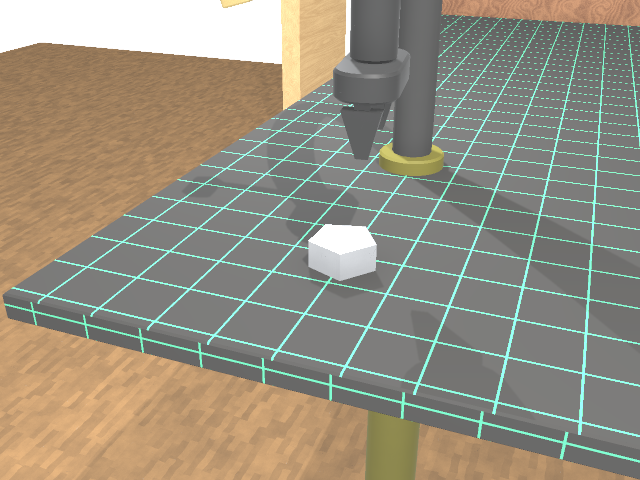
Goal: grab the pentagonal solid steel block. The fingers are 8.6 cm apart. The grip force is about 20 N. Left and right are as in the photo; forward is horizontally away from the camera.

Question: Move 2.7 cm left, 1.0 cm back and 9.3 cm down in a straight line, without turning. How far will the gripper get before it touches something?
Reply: All the way
